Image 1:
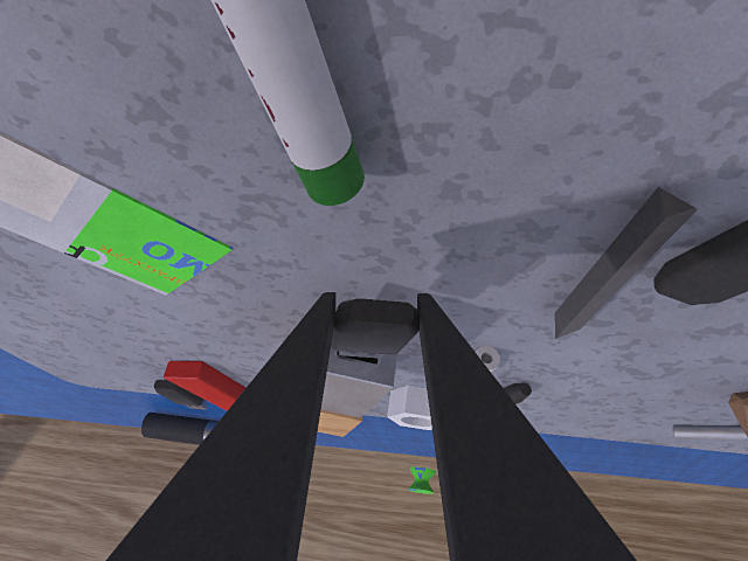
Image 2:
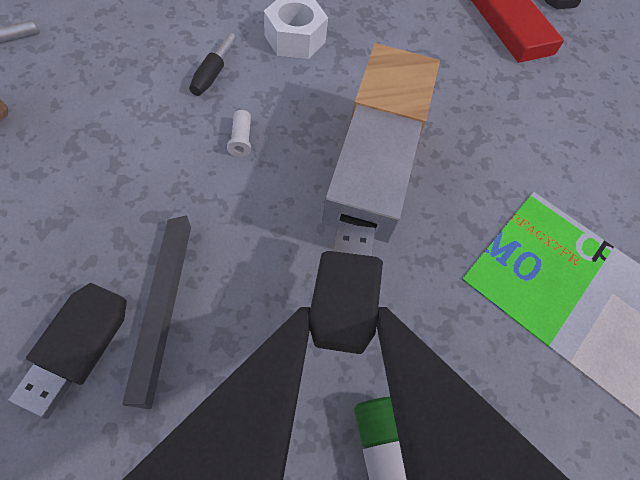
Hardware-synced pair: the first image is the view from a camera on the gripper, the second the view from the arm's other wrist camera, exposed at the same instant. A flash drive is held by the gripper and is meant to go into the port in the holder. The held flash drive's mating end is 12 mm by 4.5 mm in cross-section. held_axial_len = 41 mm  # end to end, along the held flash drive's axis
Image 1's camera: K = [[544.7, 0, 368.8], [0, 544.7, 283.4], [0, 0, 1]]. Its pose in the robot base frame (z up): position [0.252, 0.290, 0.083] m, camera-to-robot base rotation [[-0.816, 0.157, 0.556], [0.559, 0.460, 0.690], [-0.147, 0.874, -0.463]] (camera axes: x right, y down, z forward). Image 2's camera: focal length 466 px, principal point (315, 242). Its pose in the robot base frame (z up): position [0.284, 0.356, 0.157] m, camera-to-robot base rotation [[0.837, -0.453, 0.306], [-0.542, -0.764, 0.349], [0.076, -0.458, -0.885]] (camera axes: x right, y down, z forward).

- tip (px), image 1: (360, 349)
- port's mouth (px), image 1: (358, 352)
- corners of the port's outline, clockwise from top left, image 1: (339, 340), (379, 349), (377, 364), (336, 355)
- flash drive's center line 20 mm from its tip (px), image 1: (369, 333)
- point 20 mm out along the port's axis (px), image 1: (376, 328)
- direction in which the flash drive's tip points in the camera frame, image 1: [-0.13, 0.31, 0.94]
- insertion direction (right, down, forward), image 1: [-0.25, 0.42, 0.87]
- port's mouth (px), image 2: (358, 222)
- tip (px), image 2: (356, 229)
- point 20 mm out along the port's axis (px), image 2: (342, 276)
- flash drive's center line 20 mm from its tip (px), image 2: (348, 281)
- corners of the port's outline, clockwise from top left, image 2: (341, 213), (377, 223), (375, 230), (339, 220)
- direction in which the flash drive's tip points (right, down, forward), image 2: [0.17, -0.79, 0.59]
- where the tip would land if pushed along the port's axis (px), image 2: (358, 222)
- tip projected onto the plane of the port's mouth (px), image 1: (358, 352)

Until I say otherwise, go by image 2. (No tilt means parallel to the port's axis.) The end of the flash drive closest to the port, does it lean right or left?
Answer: It leans left.

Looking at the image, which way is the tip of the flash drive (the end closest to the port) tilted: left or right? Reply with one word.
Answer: left

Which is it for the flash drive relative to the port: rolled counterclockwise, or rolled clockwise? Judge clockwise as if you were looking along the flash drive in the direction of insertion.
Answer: counterclockwise

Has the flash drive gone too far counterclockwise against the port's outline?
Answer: Yes

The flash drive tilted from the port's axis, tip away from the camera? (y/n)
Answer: yes

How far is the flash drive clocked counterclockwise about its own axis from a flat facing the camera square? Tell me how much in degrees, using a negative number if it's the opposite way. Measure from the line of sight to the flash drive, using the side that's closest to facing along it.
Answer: 3
